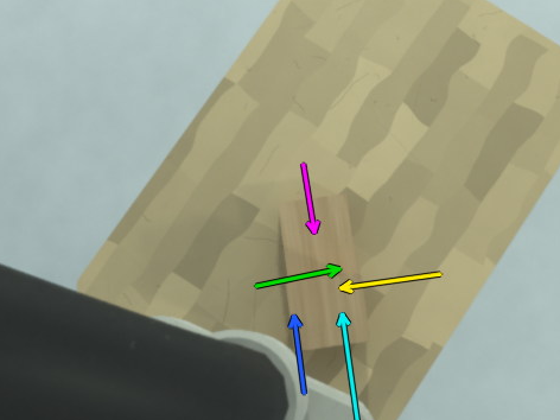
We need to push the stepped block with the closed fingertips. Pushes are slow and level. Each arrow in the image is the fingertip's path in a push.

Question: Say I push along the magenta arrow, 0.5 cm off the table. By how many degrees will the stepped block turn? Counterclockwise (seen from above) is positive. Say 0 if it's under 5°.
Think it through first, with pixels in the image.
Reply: The push goes from (303, 164) to (314, 232).
In the image, it goes mostly down.
The center of mass is at (324, 291).
The push's line passes through the center of mass.
Pushing down, through the center of mass, slides it with almost no turn.
Answer: 0
